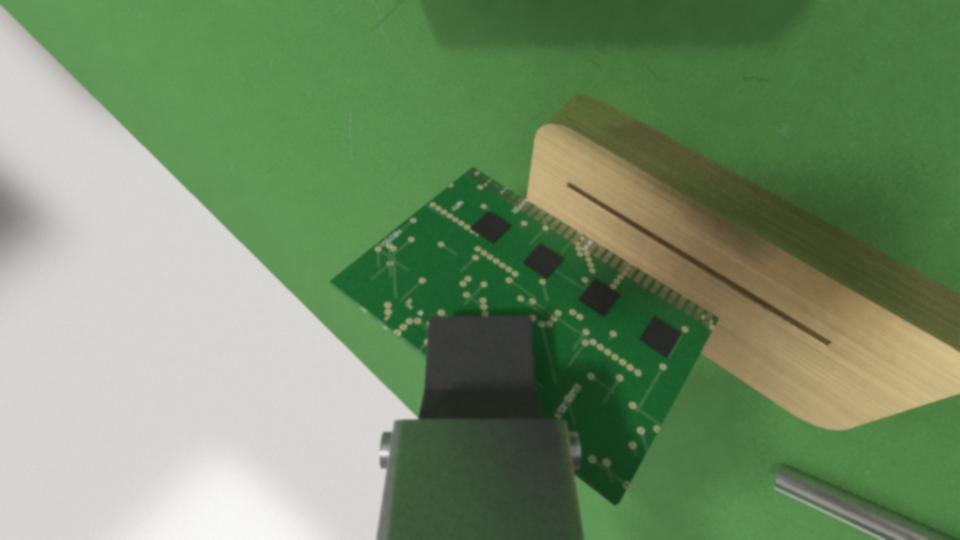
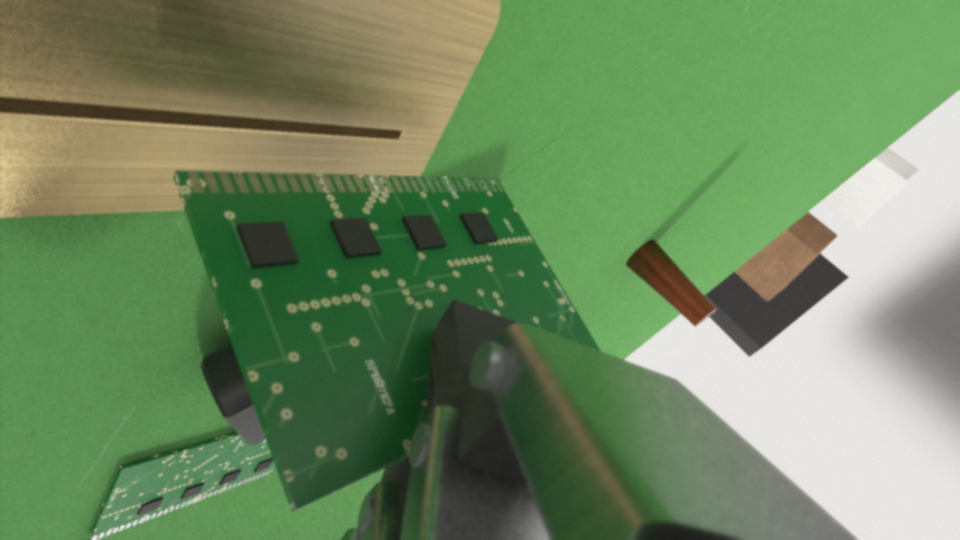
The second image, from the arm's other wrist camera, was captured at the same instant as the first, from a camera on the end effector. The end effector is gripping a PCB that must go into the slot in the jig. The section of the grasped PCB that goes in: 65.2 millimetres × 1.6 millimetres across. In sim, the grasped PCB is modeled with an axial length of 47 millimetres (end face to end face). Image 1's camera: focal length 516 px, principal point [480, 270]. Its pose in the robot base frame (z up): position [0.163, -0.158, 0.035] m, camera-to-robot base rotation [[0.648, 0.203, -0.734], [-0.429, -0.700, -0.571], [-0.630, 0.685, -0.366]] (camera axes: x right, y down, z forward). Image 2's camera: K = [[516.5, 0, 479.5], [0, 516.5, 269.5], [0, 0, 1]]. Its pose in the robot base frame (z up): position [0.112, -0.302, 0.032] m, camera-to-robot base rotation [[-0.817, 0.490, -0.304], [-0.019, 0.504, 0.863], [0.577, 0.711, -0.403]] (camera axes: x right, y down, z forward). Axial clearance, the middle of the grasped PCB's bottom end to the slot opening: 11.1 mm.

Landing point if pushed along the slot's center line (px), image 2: [346, 139]
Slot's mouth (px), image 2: [238, 124]
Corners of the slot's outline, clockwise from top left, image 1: [569, 183], [828, 341], [822, 344], [568, 188]
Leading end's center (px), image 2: [375, 177]
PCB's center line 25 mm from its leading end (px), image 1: [525, 307]
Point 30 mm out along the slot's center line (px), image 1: [616, 356]
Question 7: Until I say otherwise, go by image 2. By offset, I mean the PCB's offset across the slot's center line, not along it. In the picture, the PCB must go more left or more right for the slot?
More left
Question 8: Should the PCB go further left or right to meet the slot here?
left
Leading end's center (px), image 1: [585, 238]
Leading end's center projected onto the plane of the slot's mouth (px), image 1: [611, 206]
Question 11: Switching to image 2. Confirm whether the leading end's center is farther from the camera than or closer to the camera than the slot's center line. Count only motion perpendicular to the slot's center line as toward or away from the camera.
Farther
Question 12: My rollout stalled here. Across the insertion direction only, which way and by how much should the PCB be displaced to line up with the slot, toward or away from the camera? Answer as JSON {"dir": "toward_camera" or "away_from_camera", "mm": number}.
{"dir": "toward_camera", "mm": 16}
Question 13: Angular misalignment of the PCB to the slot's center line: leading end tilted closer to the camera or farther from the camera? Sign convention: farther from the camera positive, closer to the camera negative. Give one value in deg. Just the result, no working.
-7.1
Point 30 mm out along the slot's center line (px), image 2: [325, 257]
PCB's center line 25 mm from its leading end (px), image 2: [434, 295]
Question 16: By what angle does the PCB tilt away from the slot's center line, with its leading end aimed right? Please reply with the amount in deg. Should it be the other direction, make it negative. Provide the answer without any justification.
8.9
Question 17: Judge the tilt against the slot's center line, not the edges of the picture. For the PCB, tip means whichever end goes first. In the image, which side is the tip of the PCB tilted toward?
Right
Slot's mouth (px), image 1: [686, 257]
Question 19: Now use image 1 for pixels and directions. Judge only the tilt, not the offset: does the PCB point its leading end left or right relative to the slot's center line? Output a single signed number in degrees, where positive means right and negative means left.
-0.3
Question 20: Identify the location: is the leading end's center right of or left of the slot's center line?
Left
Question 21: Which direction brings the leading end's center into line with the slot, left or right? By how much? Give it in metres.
Right, 0.020 m
